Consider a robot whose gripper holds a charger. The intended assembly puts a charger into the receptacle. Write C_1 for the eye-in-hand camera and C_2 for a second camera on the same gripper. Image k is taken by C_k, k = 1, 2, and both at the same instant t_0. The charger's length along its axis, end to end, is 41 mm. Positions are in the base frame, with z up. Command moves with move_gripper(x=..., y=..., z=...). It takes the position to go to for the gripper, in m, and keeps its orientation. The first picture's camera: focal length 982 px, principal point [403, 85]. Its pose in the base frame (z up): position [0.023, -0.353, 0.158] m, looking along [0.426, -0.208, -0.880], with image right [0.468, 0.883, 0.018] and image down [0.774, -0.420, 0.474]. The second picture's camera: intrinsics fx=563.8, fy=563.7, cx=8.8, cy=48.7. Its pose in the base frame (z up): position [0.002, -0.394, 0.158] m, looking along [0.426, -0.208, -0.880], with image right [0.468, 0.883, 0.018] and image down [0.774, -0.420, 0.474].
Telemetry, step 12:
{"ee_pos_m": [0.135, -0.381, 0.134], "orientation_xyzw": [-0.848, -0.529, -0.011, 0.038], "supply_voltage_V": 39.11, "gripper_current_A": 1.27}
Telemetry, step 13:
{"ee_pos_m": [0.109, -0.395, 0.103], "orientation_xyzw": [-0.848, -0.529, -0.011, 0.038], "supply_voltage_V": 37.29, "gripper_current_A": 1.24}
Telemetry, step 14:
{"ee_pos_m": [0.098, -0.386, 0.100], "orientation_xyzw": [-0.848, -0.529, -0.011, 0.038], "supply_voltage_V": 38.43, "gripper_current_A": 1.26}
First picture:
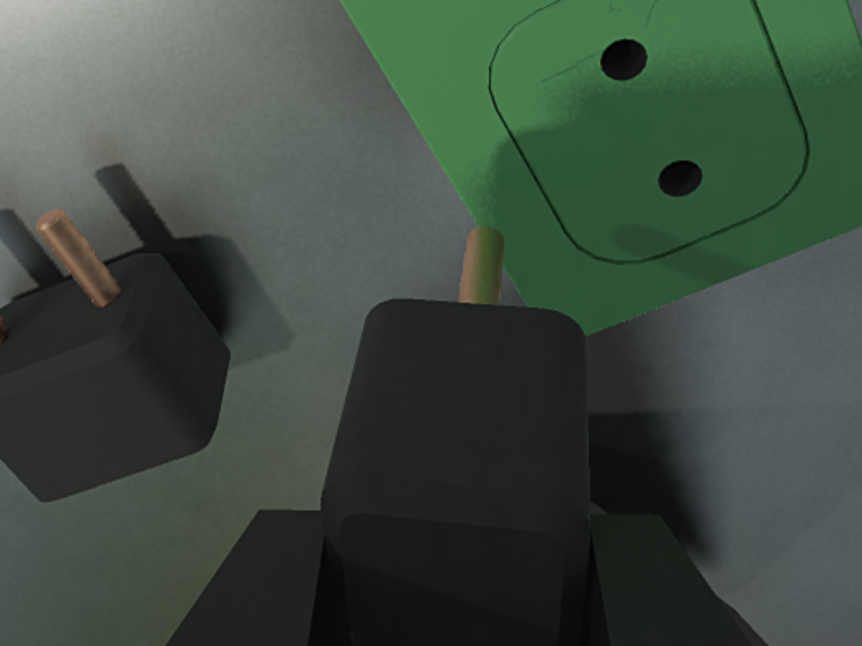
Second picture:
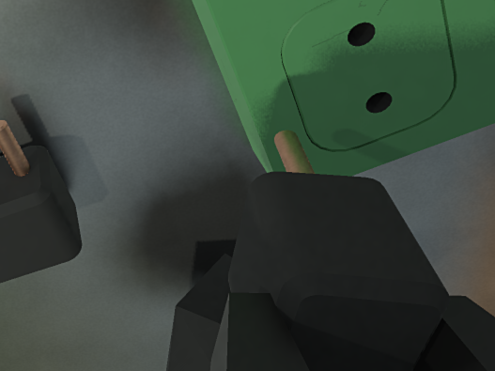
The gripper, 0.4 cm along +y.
move_gripper(x=0.098, y=-0.382, z=0.100)
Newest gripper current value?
1.26 A
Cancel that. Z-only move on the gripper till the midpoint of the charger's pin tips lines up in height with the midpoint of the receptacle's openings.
move_gripper(x=0.098, y=-0.386, z=0.089)
